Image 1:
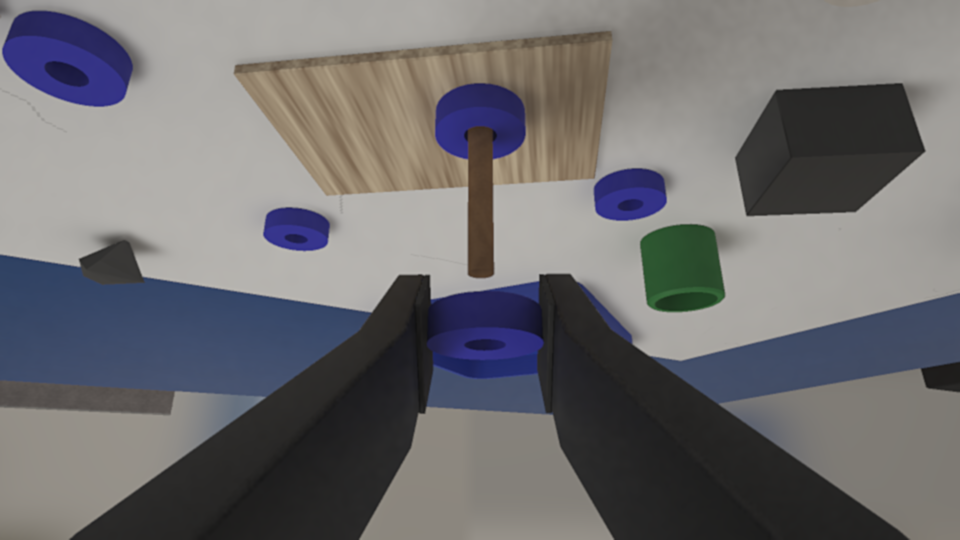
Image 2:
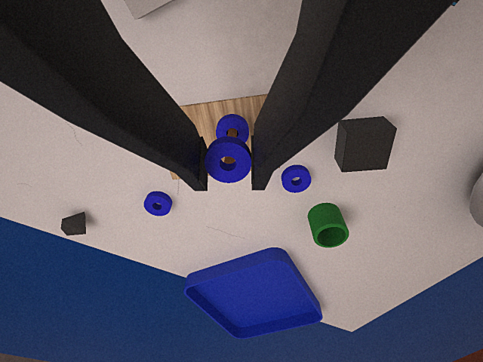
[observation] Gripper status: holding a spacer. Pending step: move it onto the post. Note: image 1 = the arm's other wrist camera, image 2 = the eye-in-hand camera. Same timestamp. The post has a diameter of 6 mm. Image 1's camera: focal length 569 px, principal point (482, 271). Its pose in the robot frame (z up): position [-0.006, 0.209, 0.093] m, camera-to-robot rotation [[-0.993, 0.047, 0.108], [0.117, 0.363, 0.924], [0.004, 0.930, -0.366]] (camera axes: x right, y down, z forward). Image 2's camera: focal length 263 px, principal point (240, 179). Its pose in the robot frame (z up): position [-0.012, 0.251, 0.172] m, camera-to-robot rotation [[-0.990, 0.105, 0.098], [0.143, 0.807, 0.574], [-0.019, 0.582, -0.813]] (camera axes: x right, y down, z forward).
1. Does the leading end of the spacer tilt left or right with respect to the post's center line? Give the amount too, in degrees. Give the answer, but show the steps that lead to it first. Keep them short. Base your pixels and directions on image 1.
Leading end at (484, 310)
10 mm back along its center line: (485, 360)
If it were straight, that would be at (485, 360)
The difference has a component of 0.2 px right
At about 5.24 px/mm, that's 0.2 / 5.24 = 0.0 mm
Its tail end leans asin(0.0 / 10) = 0° that way
Answer: 0°
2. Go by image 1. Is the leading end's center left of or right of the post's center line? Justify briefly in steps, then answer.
Leading end at (484, 310), post at (480, 273)
Gap along the axis ≈ 12.0 mm
Pushed straight on, it lands at (484, 255)
Its miss has a component of 3.7 px right
Scale that way ≈ 4.68 px/mm
Offset = 3.7 / 4.68 = 0.8 mm
Answer: Right
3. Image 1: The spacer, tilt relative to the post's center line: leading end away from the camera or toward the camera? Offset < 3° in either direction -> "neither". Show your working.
If it were straight, the spacer would be seen about 72° from end-on
It's seen about 71° from end-on
Its tail end leans 72 - 71 = 1° toward the camera, so its leading end points away from the camera
Answer: neither
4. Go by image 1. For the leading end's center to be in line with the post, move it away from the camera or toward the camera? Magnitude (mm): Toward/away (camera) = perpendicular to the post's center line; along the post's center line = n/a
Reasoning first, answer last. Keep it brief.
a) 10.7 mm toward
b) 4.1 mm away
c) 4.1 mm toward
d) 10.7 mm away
Image 1: leading end at (484, 310), post at (480, 273)
Image 2: leading end at (228, 156), post at (229, 162)
Let g be the gap along the axis, d the offset away from image 1's camera, and s the offset to the right in image 1
s ≈ 0.8 mm
In image 1 it looks 7.3 mm out along the axis: 0.93 g + 0.36 d = 7.3
In image 2 it looks -2.7 mm out along the axis: 0.53 g + 0.84 d - 0.11 s = -2.7
Solving: g = 12.0 mm, d = -10.7 mm
Answer: d
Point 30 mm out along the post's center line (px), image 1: (481, 411)
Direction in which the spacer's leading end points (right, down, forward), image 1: [-0.01, -0.92, 0.40]
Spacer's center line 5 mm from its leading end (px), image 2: (228, 161)
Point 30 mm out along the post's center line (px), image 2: (226, 196)
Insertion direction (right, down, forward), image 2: [0.02, -0.58, 0.81]
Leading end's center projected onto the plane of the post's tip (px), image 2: (229, 145)
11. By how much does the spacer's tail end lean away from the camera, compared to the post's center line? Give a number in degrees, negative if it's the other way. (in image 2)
-2
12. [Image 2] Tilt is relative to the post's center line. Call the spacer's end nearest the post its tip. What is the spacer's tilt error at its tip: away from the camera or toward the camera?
The tip is off by 2° away from the camera.
